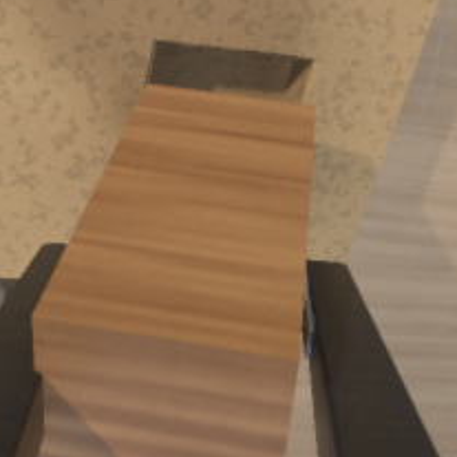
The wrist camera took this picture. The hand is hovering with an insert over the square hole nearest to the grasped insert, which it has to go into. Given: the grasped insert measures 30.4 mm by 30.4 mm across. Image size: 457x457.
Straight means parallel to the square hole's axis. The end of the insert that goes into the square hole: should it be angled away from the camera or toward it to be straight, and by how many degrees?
Toward the camera, 6°

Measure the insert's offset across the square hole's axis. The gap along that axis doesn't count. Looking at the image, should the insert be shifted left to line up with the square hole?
No

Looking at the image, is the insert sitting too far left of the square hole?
Yes

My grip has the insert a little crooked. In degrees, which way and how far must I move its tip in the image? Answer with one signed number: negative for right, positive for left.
17°

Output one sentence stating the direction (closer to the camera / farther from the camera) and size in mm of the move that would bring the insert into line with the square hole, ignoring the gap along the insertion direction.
Move it 3.1 mm closer to the camera.

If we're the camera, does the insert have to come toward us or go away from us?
toward us

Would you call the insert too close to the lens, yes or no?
No

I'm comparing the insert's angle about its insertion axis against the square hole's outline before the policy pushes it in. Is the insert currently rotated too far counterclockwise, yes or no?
Yes.

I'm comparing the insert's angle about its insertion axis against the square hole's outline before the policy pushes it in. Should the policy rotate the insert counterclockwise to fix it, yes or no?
No.

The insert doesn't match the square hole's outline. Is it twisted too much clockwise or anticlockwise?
anticlockwise
